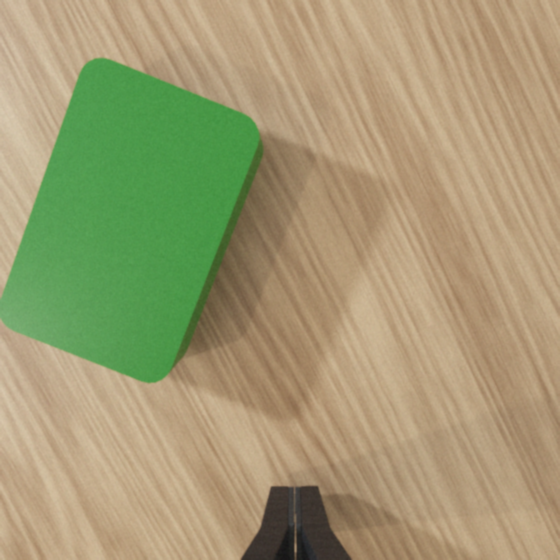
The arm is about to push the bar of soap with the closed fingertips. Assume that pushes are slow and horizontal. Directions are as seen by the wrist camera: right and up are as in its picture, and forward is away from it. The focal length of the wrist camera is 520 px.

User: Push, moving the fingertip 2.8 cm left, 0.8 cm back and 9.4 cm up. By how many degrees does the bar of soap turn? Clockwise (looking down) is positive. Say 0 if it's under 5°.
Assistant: -21

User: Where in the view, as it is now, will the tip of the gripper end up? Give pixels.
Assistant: (201, 212)

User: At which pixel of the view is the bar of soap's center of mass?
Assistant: (138, 225)

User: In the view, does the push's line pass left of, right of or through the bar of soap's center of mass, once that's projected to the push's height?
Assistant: Right of it

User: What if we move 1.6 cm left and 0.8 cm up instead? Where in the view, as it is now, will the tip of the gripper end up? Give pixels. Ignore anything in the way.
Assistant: (243, 491)
